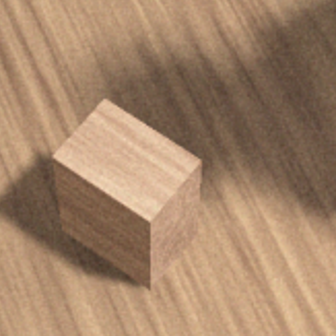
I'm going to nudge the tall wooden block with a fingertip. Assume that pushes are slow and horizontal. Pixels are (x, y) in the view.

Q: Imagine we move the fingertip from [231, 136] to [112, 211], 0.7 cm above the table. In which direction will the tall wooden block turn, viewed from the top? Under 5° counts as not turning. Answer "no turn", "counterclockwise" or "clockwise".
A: counterclockwise
